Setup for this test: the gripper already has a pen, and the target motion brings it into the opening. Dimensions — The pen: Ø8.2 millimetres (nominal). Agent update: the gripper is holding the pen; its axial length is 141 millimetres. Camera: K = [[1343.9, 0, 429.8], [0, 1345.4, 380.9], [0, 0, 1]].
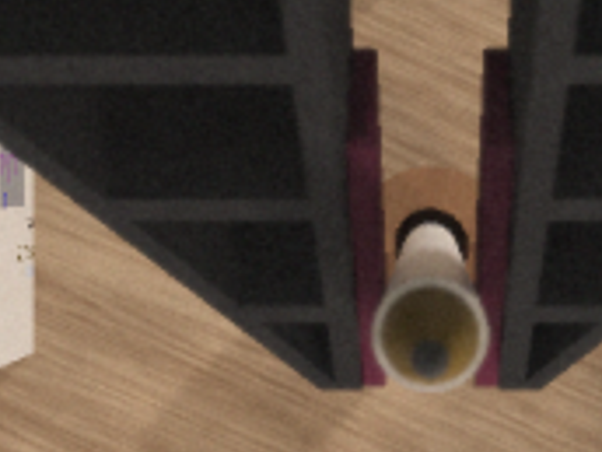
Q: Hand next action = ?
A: It's lined up and straight, so guide it straight in.
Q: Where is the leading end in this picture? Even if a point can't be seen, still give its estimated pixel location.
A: (430, 247)
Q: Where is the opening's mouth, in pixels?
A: (430, 246)
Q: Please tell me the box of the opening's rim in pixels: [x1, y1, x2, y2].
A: [393, 209, 467, 283]
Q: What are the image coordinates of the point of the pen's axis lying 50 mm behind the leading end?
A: (430, 267)
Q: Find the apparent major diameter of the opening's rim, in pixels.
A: 75 px
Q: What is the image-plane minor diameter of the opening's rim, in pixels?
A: 74 px
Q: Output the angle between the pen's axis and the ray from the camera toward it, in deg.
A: 3°
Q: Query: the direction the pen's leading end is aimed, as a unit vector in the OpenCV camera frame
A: [0.00, -0.15, 0.99]
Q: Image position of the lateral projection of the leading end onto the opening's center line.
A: (430, 247)
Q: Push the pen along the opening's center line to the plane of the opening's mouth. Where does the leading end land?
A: (430, 247)
